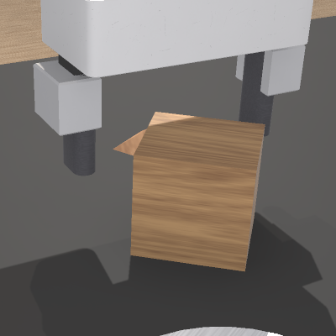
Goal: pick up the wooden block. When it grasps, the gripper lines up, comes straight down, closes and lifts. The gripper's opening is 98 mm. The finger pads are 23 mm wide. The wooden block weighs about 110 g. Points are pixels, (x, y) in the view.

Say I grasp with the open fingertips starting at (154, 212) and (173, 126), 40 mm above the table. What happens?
It's held firmly, and lifts cleanly.
